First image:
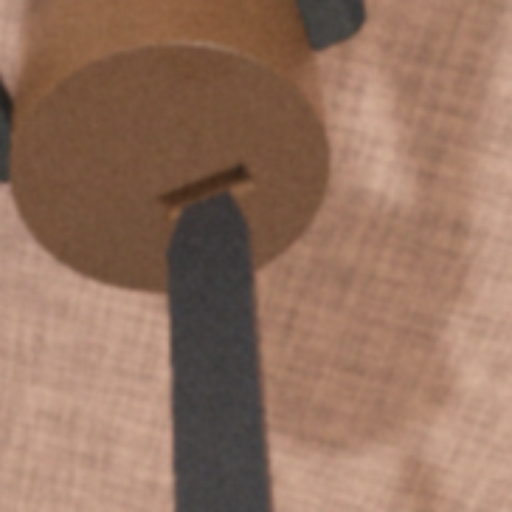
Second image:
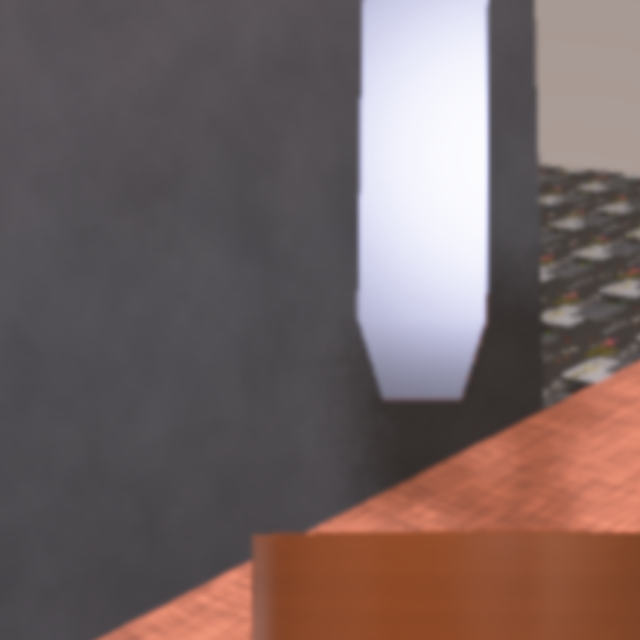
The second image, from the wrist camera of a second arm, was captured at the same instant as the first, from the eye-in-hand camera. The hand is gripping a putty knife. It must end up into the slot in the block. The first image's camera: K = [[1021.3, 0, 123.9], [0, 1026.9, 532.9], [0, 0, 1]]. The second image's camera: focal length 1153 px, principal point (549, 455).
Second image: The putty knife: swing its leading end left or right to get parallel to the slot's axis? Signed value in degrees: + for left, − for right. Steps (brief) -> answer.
Leading end at (422, 399)
30 mm back along its center line: (425, 107)
If it were straight, that would be at (425, 107)
The difference has a component of 0.0 px right
At about 9.88 px/mm, that's 0.0 / 9.88 = 0.0 mm
Its tail end leans asin(0.0 / 30) = 0° that way
Answer: 0
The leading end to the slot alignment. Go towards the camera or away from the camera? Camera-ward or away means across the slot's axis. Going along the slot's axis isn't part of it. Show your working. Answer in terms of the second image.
The second image: leading end at (422, 399), slot at (470, 537)
The first image: leading end at (206, 200), slot at (205, 192)
Let g be the gap along the axis, d the offset away from the second image's camera, and s the offset to the right in the second image
s ≈ -5.0 mm
In the second image it looks 13.7 mm out along the axis: 1.0 g - 0.02 d = 13.7
In the first image it looks 1.2 mm out along the axis: 0.69 g + 0.65 d + 0.32 s = 1.2
Solving: g = 13.5 mm, d = -10.0 mm
Answer: Away
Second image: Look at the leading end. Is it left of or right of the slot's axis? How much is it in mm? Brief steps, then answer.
Leading end at (422, 399), slot at (470, 537)
Gap along the axis ≈ 13.5 mm
Pushed straight in, it lands at (421, 535)
Its miss has a component of 49.0 px left
Scale that way ≈ 9.76 px/mm
Offset = 49.0 / 9.76 = 5.0 mm
Answer: 5.0 mm left
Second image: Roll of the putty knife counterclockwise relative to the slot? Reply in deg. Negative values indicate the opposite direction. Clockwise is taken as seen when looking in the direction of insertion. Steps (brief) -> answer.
Across its leading end, its midline runs from (383, 399) to (461, 399)
Matched to the slot, that would run from (383, 399) to (461, 399)
So it's rolled about 0°
Answer: 0
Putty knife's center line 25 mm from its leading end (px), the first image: (213, 333)
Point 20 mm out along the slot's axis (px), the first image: (209, 285)
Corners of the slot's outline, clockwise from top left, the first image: (159, 198), (242, 166), (252, 185), (170, 216)
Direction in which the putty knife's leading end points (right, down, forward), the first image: [0.00, -0.88, 0.48]
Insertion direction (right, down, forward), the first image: [0.00, -0.88, 0.48]
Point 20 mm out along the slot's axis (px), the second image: (471, 353)
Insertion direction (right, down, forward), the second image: [0.00, 1.00, -0.09]
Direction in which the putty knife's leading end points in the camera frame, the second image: [0.00, 1.00, -0.09]
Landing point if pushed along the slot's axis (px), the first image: (203, 137)
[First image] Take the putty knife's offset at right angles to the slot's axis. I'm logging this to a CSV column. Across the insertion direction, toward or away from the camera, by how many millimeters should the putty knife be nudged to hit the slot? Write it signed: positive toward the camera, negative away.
-11.1
